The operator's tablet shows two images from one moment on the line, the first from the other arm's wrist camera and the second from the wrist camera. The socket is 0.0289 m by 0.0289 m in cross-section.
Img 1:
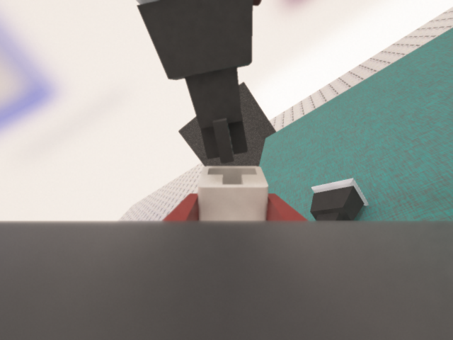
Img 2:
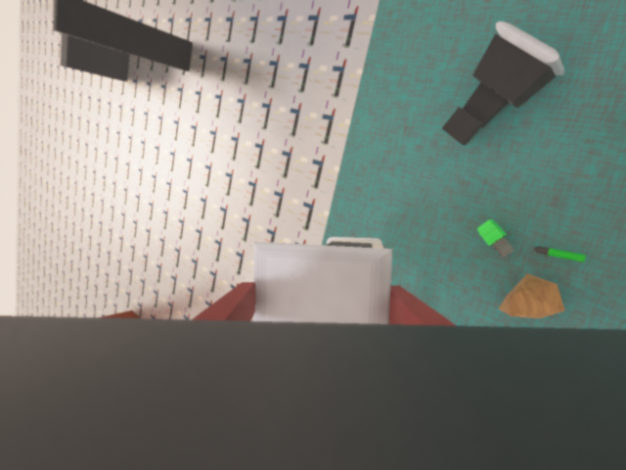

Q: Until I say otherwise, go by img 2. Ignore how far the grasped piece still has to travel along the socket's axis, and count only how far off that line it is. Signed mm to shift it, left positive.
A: -3 mm

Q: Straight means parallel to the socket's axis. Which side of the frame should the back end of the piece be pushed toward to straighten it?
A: Right

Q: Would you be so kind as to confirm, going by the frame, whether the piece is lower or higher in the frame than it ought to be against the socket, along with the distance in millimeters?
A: Higher, 8 mm
